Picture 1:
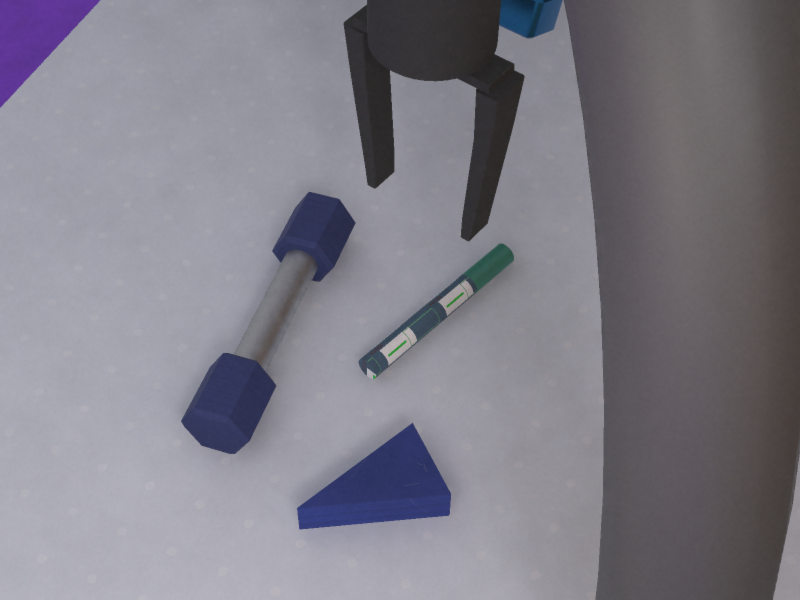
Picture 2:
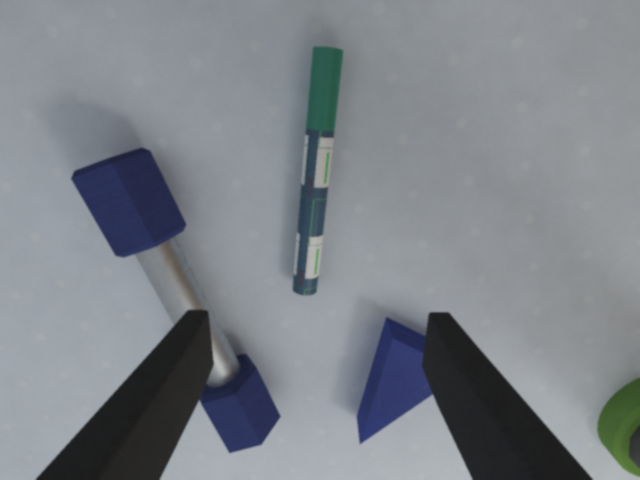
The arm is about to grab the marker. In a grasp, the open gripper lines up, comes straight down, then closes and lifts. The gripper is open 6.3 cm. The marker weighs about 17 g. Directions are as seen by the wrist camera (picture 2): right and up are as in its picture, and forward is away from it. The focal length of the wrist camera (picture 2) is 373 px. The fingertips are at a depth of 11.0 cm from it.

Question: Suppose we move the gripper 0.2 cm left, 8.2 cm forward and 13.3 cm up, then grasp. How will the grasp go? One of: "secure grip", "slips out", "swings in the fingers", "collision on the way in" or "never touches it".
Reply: secure grip

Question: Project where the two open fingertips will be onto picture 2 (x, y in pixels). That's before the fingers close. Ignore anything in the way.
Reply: (254, 37) and (377, 38)

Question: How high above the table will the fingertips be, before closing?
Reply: 0.7 cm
